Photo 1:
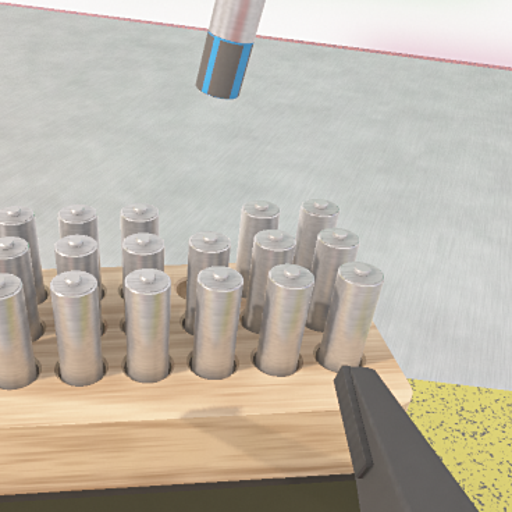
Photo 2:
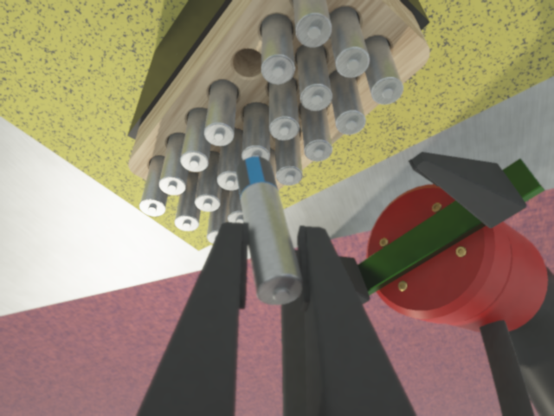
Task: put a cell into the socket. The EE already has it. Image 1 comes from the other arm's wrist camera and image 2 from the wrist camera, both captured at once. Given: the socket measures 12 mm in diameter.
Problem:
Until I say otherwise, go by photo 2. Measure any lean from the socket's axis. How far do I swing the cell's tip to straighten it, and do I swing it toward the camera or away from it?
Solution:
7.2°, toward the camera
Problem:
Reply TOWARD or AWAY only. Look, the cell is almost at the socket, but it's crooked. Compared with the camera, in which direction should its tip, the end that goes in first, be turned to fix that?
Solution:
TOWARD
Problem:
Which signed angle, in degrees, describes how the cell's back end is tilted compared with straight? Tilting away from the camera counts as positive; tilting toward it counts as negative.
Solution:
-7.2°
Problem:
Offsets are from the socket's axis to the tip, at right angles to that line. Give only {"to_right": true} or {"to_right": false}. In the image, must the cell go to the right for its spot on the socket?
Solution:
{"to_right": false}
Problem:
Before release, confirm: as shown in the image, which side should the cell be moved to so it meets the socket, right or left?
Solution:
Left
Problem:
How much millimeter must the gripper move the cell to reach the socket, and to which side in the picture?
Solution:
3.0 mm to the left
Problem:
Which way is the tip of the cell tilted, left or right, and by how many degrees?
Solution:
Left, 8.2 degrees
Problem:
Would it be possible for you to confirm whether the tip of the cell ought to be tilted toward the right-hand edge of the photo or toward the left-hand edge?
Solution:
It ought to be tilted toward the right-hand edge.
